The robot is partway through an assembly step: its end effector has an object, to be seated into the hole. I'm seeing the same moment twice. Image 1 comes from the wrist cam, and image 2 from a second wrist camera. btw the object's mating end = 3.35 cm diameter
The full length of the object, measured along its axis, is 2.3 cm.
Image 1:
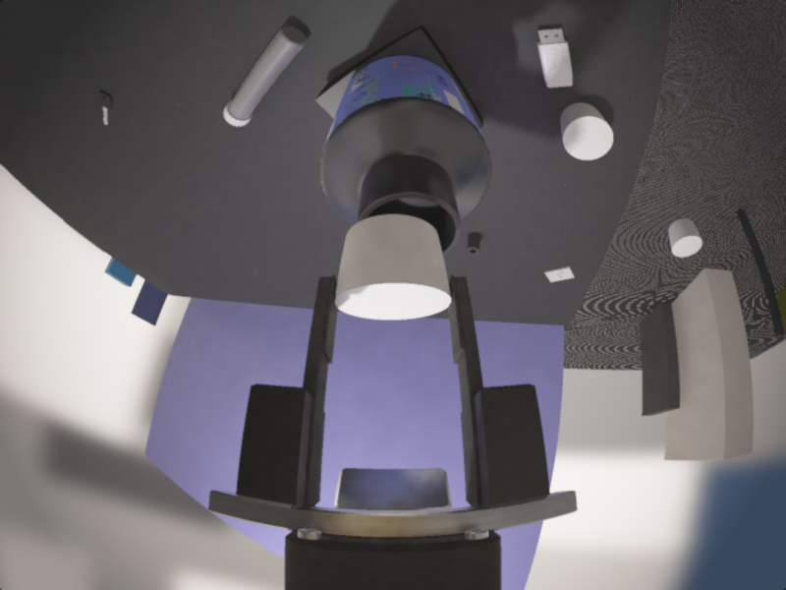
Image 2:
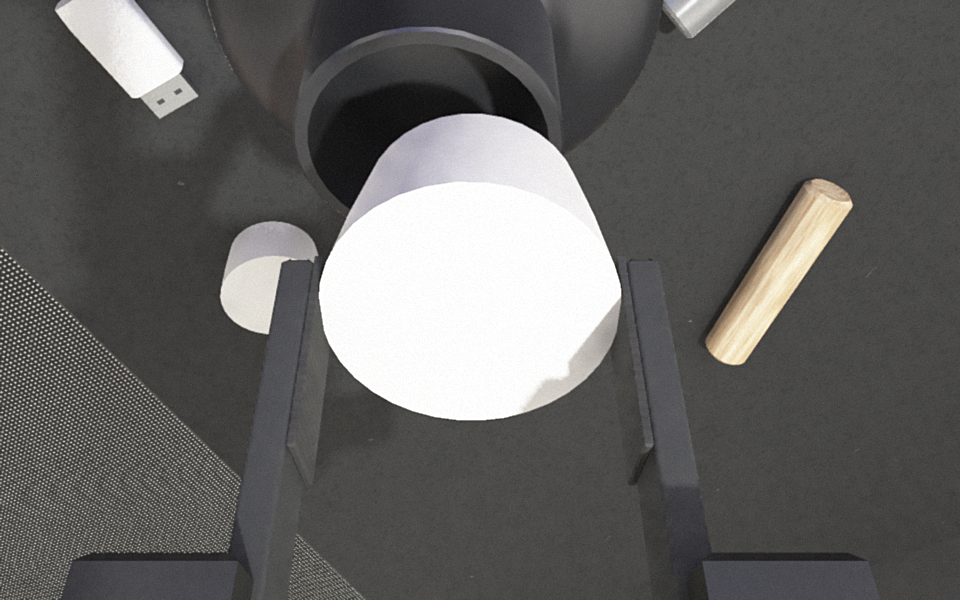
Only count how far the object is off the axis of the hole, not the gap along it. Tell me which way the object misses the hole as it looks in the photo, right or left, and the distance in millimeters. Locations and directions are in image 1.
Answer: Left, 6.0 millimeters

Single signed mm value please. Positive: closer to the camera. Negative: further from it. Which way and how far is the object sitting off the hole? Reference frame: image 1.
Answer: 5.3

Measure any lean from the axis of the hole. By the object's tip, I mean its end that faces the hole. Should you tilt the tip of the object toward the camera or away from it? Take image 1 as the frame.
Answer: away

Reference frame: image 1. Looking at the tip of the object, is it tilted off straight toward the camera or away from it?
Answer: Toward
